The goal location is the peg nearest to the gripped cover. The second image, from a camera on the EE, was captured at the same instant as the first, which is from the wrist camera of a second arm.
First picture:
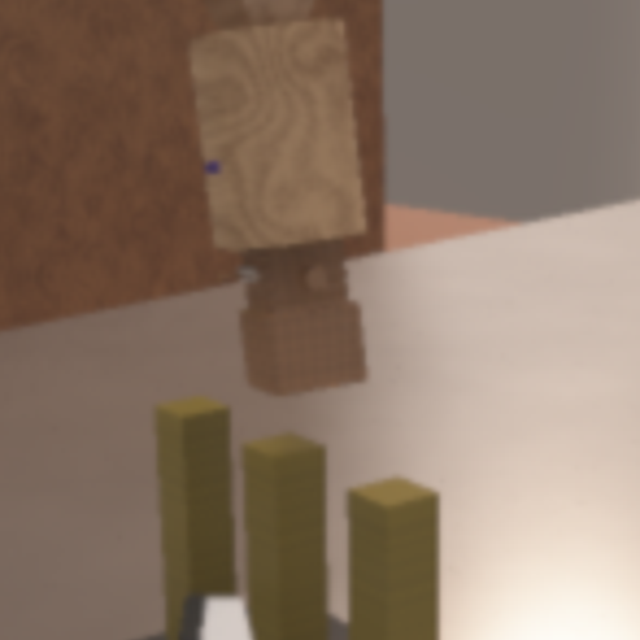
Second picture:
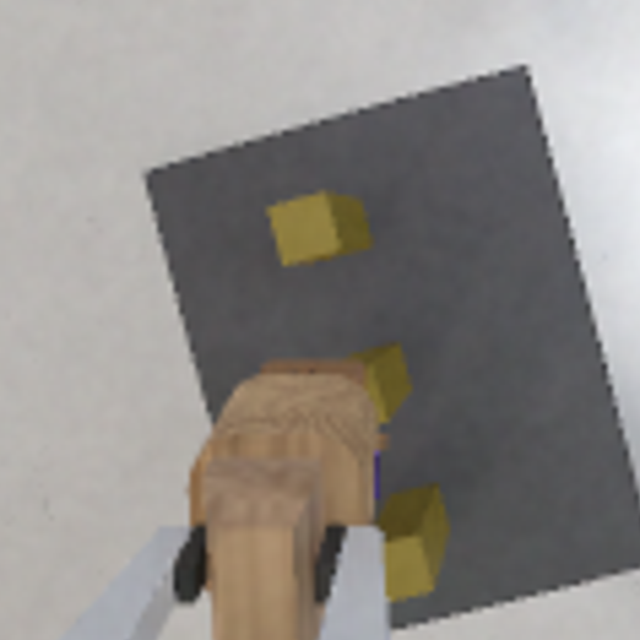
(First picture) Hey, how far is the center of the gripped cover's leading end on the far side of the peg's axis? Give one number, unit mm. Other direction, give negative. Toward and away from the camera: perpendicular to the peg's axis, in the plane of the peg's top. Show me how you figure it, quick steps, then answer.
Leading end at (307, 383), peg at (283, 444)
Gap along the axis ≈ 9.2 mm
Pushed straight on, it lands at (308, 440)
Its miss has a component of 3.4 px farther from the camera
Scale that way ≈ 1.92 px/mm
Offset = 3.4 / 1.92 = 1.8 mm
Answer: 1.8
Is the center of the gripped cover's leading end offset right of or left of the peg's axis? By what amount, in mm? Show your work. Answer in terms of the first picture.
Leading end at (307, 383), peg at (283, 444)
Gap along the axis ≈ 9.2 mm
Pushed straight on, it lands at (308, 440)
Its miss has a component of 25.1 px right
Scale that way ≈ 6.39 px/mm
Offset = 25.1 / 6.39 = 3.9 mm
Answer: 3.9 mm right
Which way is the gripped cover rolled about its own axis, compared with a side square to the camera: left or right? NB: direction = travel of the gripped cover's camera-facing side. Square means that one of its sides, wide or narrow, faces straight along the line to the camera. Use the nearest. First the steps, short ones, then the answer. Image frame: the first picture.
Across its leading end, its midline runs from (260, 391) to (352, 375)
Square to the camera, that would run from (258, 389) to (356, 377)
So it's rolled about 18° right
Answer: Right
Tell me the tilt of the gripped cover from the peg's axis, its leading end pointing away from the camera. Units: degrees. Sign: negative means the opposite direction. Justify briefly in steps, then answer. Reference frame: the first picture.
If it were straight, the gripped cover would be seen about 75° from end-on
It's seen about 81° from end-on
Its back end leans 81 - 75 = 6° farther from the camera, so its leading end points closer to the camera
Answer: -6
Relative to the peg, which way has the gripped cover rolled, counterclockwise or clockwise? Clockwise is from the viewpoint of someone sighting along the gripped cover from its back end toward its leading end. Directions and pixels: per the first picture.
Clockwise
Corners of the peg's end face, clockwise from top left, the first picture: (241, 443), (291, 431), (325, 445), (275, 457)
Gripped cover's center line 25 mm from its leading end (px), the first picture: (287, 222)
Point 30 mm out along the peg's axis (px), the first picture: (278, 253)
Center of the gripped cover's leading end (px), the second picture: (315, 409)
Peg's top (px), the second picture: (350, 400)
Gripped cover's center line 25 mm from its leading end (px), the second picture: (299, 456)
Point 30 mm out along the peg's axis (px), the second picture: (325, 425)
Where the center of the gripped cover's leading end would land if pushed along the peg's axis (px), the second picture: (323, 403)
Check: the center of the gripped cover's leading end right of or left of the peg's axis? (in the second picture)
Left
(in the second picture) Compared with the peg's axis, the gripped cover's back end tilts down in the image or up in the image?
Down
